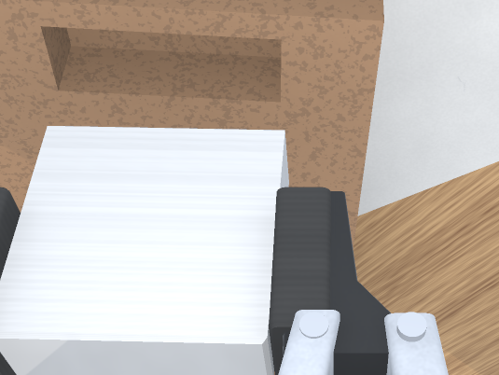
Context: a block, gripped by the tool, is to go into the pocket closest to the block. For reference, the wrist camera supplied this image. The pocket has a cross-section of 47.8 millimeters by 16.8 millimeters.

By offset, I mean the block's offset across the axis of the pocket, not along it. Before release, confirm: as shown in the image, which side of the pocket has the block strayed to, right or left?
Right
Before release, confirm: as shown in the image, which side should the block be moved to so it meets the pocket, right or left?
Left
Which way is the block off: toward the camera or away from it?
Away from the camera, 6.3 mm.
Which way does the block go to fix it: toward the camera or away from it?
Toward the camera, 6.3 mm.
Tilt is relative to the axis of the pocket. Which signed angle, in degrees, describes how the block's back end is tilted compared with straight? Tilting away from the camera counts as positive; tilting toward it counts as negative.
+2°
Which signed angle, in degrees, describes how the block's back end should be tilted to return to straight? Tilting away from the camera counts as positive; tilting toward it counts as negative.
-2°
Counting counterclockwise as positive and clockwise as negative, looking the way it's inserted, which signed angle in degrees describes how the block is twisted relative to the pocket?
4°
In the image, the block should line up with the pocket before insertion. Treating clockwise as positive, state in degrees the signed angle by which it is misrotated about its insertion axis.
-4°
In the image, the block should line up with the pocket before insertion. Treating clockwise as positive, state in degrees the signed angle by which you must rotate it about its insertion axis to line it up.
+4°
